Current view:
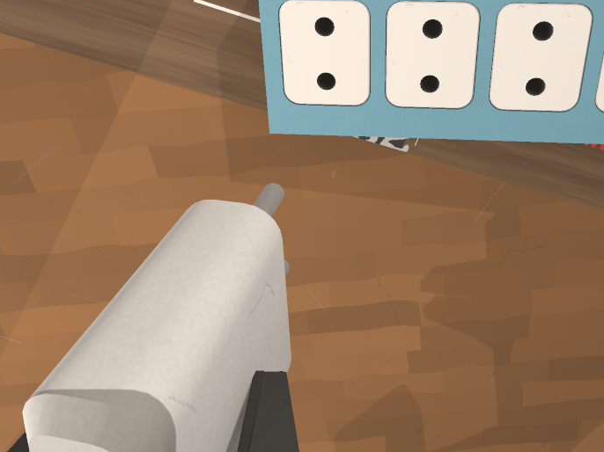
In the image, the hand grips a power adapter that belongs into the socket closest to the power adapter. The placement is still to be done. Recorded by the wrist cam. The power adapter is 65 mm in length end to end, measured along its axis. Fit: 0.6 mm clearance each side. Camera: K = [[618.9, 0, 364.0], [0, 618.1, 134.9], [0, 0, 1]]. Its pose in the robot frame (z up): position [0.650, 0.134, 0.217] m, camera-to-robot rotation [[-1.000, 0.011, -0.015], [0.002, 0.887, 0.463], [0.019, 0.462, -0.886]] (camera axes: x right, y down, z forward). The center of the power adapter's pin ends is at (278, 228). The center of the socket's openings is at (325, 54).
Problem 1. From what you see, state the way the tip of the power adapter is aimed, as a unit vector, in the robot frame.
[-0.23, 0.01, -0.97]
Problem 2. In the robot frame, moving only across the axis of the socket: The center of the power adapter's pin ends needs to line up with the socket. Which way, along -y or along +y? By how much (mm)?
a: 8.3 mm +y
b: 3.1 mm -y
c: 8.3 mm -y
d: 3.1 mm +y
c
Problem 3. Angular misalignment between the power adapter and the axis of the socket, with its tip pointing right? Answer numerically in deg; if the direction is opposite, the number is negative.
8
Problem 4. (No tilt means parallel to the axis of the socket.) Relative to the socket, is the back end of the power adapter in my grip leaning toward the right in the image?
No
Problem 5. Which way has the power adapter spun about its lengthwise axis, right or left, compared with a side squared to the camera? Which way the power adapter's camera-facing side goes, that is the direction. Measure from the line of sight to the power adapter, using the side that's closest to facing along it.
Left
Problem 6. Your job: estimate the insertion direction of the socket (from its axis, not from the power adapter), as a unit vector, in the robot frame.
[-0.09, 0.00, -1.00]
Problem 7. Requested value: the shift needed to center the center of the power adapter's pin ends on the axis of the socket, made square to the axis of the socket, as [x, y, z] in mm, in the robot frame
[0.6, -8.3, -0.1]
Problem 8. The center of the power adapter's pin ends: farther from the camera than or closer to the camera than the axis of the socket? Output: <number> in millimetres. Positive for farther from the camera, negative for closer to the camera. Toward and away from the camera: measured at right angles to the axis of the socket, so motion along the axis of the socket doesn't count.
7.6
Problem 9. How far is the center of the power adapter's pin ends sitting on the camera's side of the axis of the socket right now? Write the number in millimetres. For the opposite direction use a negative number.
-7.6
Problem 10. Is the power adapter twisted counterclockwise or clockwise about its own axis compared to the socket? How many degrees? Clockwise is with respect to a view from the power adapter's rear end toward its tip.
0°
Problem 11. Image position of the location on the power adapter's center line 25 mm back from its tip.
(232, 308)
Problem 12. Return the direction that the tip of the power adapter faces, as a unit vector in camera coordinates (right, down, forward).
[0.21, -0.44, 0.87]
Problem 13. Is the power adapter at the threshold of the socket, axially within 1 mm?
No
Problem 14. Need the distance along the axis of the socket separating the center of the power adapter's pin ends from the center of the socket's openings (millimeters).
85.1
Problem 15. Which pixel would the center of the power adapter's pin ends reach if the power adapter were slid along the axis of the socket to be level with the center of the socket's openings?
(328, 78)
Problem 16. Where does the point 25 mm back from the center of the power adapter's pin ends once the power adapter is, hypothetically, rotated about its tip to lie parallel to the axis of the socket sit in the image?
(250, 311)
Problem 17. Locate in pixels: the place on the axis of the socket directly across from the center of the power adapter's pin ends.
(272, 196)
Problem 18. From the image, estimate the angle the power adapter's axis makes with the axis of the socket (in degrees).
8
